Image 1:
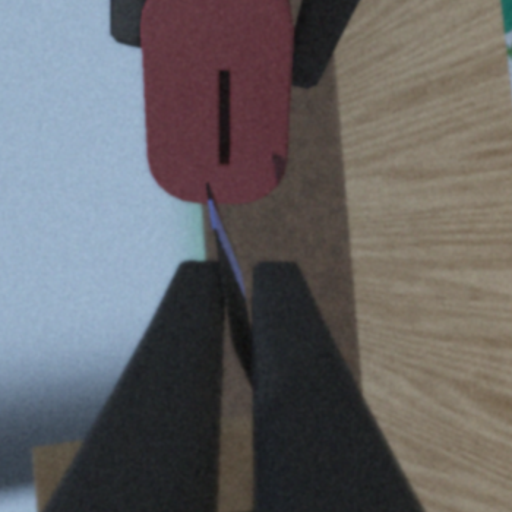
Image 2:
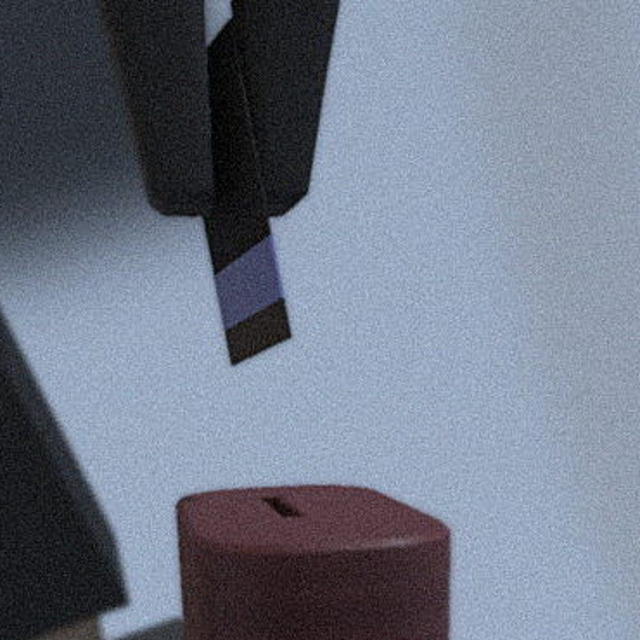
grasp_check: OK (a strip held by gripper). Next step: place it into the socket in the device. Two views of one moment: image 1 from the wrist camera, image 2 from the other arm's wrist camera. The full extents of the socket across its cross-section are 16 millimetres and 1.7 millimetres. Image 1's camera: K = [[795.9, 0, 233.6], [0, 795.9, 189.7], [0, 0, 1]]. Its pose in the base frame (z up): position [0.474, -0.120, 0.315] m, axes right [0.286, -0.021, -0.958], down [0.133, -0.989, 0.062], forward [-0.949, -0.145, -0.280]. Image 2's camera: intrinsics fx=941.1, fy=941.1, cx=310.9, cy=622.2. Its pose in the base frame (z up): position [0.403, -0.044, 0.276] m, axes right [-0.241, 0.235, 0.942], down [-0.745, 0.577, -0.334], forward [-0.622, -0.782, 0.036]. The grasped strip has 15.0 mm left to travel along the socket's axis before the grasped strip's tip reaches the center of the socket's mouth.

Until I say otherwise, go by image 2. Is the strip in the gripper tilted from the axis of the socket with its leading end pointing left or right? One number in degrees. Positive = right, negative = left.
9
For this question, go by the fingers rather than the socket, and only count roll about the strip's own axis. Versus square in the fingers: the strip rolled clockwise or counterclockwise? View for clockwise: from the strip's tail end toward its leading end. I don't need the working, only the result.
counterclockwise
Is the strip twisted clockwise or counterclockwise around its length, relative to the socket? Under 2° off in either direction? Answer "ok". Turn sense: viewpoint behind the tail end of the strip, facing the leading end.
counterclockwise
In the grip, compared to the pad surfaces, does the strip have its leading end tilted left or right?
right
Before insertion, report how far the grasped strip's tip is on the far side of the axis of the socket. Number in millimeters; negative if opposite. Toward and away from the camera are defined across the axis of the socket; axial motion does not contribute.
9
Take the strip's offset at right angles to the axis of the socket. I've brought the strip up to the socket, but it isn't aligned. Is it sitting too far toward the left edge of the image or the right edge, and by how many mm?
The left edge, 2 mm
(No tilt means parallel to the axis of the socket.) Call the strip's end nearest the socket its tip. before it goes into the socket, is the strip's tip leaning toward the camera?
yes
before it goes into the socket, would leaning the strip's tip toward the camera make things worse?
yes
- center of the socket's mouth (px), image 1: (224, 119)
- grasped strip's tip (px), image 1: (222, 220)
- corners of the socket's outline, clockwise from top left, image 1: (219, 71), (230, 71), (229, 165), (219, 165)
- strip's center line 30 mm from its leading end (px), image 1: (250, 383)
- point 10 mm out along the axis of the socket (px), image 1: (223, 147)
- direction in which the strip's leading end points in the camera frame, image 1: [-0.12, -0.60, 0.79]
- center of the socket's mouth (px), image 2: (280, 504)
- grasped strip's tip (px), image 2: (259, 353)
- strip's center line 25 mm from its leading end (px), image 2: (212, 108)
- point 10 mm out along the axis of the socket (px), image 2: (276, 404)
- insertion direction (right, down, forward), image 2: [0.03, 0.96, 0.27]
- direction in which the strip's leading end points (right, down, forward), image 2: [0.19, 0.97, 0.15]
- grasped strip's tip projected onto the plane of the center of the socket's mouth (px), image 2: (265, 492)
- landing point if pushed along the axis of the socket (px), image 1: (224, 172)
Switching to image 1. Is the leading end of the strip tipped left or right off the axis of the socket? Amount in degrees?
left, 8°
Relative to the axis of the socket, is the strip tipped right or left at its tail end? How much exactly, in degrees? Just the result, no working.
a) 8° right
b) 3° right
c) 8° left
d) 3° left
a
